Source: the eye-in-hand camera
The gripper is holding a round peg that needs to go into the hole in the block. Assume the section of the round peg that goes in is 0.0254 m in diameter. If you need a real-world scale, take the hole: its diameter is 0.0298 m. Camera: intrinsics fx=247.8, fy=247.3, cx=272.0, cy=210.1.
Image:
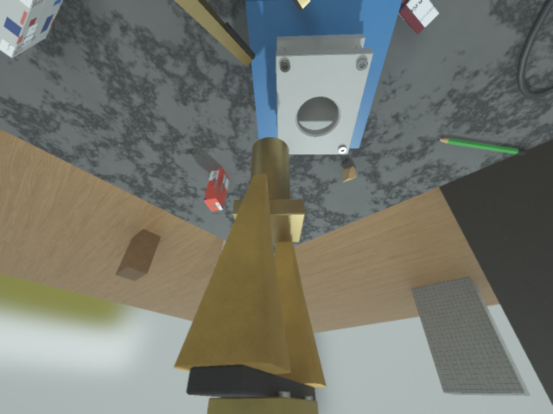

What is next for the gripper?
Tilt the round peg's back end 9 deg closer to the camera, pivoting on its tip. Move the round peg 33.9 mm right and 7.6 mm closer to the camera. Then push it straight in.
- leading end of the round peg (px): (270, 150)
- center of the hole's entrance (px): (317, 117)
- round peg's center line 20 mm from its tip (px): (270, 173)
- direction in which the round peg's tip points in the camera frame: [0.00, -0.87, 0.49]
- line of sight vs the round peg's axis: 47 deg
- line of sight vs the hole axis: 32 deg
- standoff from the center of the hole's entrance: 24.4 mm
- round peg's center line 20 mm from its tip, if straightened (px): (269, 170)
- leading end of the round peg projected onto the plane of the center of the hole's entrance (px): (271, 130)
